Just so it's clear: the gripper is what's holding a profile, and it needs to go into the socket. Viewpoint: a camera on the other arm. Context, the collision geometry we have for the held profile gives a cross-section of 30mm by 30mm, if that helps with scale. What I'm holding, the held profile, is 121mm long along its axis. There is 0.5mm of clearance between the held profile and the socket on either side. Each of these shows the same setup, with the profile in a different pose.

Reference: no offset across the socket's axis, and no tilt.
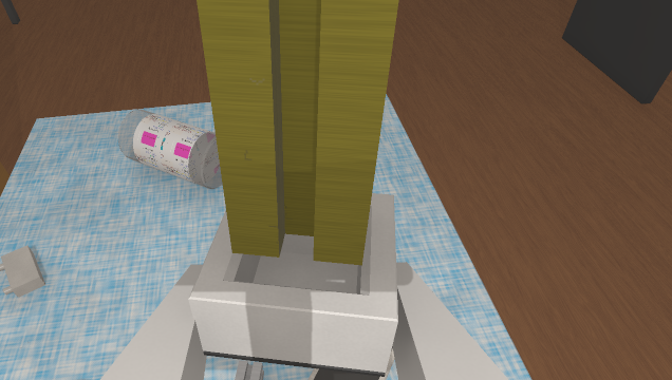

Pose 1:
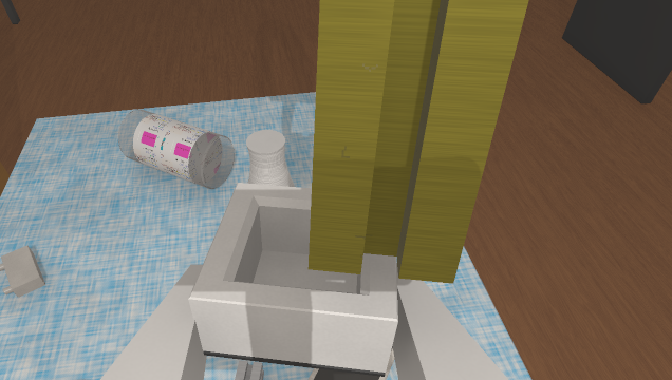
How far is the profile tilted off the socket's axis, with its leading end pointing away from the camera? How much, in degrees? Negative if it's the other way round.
-10
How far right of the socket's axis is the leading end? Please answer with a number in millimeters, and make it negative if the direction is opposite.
18
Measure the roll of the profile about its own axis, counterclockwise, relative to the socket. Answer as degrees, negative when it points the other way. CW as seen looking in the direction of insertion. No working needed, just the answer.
0
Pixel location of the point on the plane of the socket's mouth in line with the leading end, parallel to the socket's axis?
(374, 263)

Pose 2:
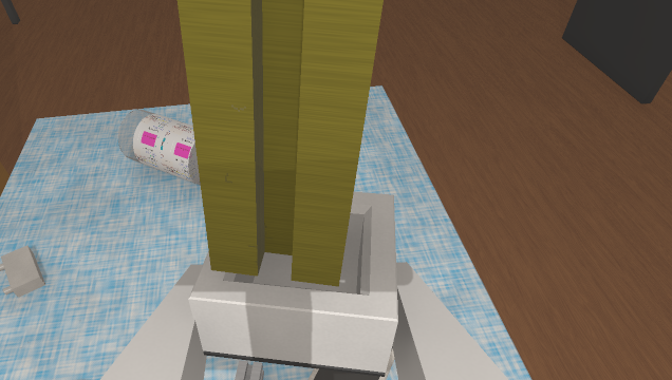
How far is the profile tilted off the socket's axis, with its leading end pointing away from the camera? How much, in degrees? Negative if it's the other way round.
0
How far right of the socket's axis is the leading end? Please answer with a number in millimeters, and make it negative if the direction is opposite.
-5
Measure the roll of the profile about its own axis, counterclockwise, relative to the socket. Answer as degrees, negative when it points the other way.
0
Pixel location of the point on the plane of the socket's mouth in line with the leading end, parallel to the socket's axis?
(284, 244)

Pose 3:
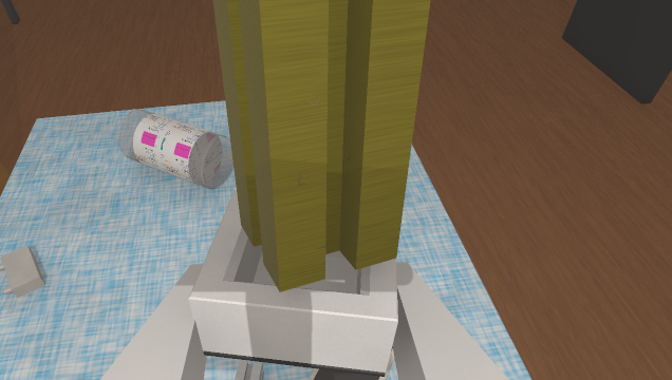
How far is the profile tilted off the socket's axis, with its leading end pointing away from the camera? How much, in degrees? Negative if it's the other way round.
-6
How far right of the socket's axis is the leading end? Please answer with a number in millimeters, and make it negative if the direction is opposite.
3
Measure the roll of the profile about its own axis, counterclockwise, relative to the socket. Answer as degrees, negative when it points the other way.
30
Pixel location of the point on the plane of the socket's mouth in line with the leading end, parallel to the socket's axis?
(313, 246)

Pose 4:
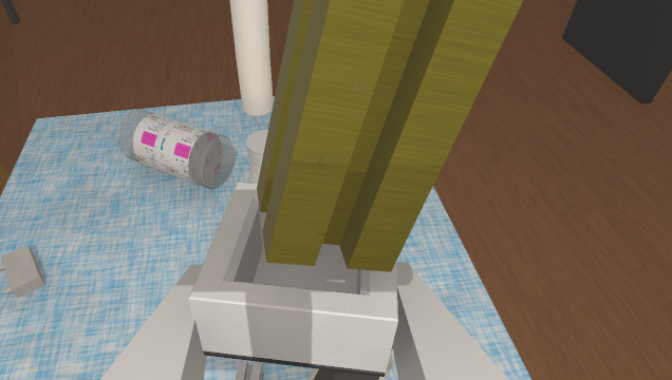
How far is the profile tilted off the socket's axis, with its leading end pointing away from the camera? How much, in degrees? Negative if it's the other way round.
-4
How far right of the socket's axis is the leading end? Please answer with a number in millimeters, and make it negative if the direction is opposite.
4
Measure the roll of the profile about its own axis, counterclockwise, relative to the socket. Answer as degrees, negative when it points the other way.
16
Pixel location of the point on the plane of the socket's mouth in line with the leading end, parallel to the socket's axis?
(318, 243)

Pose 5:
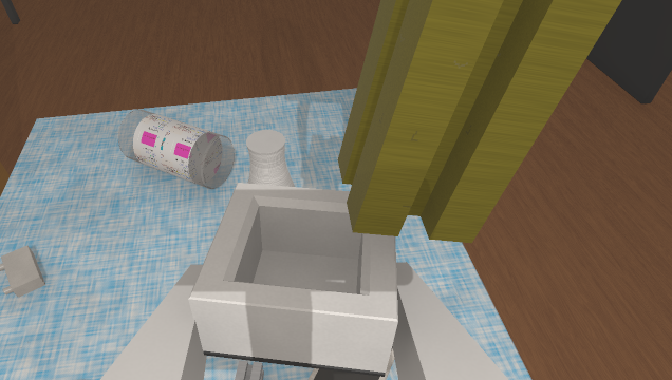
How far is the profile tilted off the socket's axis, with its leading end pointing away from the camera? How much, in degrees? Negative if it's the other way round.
0
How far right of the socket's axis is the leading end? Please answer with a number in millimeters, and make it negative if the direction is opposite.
24
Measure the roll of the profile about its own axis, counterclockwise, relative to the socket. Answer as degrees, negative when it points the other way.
11
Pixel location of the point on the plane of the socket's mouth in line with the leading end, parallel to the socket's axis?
(395, 223)

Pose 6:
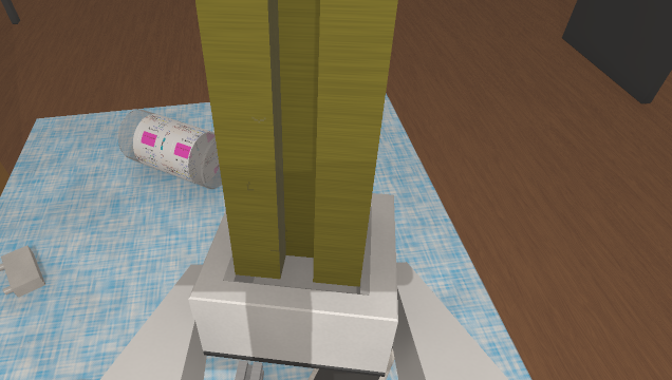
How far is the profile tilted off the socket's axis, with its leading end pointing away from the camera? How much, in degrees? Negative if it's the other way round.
0
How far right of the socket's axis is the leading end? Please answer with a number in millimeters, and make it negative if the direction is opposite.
0
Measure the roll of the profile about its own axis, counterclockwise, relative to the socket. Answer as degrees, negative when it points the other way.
0
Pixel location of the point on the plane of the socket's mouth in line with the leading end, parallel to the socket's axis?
(304, 240)
